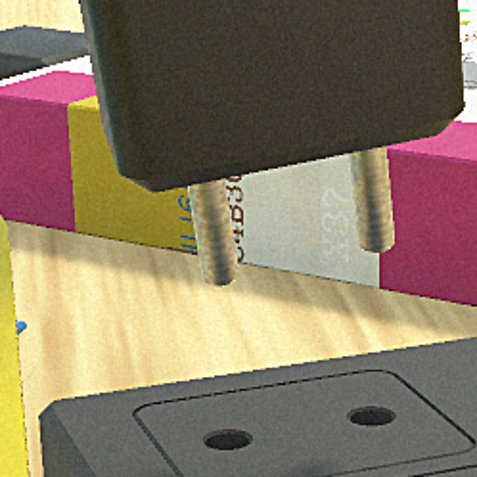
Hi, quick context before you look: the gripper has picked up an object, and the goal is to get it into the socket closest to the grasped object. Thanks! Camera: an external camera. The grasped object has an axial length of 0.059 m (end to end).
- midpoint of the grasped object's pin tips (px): (299, 262)
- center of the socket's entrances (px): (300, 427)
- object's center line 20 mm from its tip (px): (279, 103)
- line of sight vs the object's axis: 63 deg
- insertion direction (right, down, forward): [0.01, 0.91, 0.42]
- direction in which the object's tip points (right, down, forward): [0.11, 0.82, 0.56]
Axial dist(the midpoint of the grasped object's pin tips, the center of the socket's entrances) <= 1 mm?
no
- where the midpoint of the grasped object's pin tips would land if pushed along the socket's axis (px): (301, 427)
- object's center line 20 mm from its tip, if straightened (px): (297, 93)
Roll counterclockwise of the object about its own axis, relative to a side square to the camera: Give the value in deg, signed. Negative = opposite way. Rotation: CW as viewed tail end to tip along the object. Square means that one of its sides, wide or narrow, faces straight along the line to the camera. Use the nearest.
10
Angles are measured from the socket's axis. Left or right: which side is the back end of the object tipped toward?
Left
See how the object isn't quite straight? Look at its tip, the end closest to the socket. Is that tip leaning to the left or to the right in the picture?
Right
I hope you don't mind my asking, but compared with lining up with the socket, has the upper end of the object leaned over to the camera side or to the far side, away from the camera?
Camera side
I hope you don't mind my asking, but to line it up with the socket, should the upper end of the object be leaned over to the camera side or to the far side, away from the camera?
Far side
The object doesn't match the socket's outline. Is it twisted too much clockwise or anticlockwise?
clockwise
